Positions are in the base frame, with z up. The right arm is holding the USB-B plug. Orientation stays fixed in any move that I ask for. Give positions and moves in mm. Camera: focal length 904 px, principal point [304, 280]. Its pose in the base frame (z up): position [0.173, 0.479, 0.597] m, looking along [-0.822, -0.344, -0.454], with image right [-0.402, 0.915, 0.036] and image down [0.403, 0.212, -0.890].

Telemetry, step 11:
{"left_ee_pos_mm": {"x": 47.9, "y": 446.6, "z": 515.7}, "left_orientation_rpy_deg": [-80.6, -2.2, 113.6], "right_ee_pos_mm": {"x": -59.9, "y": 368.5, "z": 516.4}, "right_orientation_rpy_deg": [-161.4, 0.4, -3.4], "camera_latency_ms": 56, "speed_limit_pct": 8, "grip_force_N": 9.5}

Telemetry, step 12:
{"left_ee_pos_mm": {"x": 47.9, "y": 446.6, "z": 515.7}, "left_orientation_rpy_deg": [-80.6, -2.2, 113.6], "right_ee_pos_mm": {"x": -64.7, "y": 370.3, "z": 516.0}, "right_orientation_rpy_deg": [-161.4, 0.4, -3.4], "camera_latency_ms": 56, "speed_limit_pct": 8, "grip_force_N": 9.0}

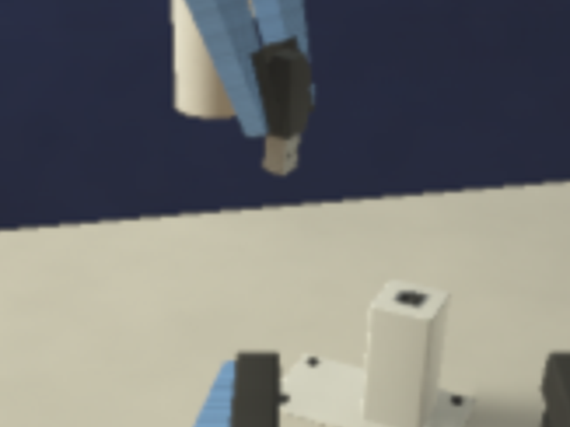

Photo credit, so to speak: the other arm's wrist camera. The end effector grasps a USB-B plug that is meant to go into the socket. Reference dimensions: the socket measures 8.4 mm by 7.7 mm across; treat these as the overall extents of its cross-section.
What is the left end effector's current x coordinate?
47.9 mm

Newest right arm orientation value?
[-161.4, 0.4, -3.4]
